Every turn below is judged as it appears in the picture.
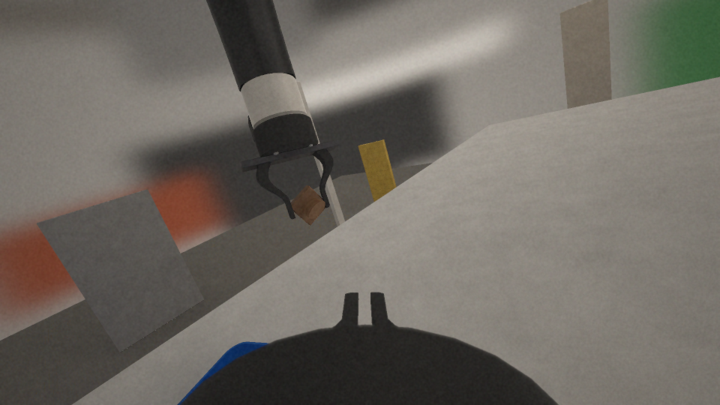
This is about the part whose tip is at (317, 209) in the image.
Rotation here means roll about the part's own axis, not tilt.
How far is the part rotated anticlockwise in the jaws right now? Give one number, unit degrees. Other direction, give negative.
32
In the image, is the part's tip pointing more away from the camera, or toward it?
Toward
